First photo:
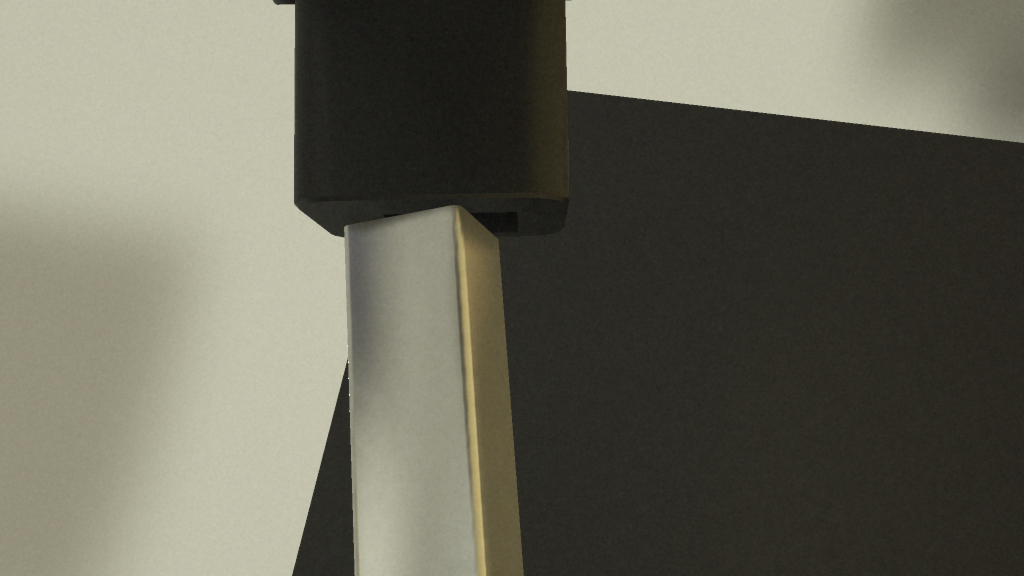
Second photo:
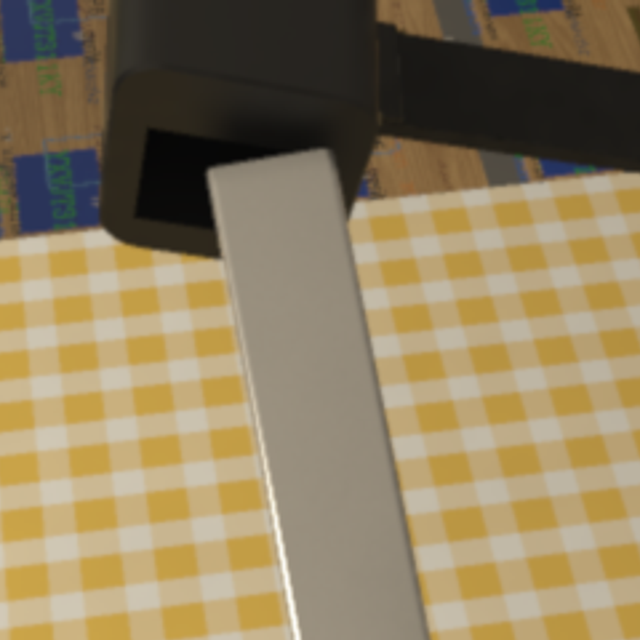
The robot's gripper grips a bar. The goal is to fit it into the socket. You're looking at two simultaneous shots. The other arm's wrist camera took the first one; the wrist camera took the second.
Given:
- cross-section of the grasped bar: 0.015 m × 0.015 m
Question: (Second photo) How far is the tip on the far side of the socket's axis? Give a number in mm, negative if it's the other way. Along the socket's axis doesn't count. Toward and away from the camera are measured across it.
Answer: -2.1

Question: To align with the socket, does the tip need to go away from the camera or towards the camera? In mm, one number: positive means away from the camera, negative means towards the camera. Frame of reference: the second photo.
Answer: 2.1

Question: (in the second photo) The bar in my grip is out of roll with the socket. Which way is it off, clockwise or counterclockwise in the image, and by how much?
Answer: Counterclockwise, by 16°.

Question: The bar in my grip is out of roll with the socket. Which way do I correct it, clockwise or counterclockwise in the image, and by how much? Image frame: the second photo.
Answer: Clockwise, by 16°.

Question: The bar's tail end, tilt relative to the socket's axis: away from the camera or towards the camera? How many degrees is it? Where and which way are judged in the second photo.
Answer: away, 5°

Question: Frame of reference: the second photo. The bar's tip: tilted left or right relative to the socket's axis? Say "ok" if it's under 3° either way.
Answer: left

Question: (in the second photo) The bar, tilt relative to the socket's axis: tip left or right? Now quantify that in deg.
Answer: left, 10°

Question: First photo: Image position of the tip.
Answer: [423, 234]

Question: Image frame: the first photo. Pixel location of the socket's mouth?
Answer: [454, 223]

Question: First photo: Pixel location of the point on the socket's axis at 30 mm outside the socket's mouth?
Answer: [456, 456]

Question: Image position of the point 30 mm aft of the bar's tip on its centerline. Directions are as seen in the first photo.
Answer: [437, 480]

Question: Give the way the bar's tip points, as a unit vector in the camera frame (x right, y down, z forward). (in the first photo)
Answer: [-0.07, -0.96, 0.28]

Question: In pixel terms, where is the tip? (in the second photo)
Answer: [275, 195]

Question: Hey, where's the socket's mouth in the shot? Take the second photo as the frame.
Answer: [208, 185]

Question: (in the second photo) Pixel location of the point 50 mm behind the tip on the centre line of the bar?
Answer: [350, 582]

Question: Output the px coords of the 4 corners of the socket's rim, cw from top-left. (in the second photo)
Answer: [146, 126], [287, 150], [263, 238], [133, 218]

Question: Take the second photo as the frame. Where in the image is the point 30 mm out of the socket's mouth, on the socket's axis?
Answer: [203, 400]

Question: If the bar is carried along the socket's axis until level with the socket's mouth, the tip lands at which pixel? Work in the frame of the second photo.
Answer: [275, 178]

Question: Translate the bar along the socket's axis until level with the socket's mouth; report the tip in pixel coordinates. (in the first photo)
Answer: [423, 214]

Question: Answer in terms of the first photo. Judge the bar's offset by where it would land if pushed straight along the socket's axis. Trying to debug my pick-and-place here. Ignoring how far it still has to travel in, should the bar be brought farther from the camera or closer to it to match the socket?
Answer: Farther

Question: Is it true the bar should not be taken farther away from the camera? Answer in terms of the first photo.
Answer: No
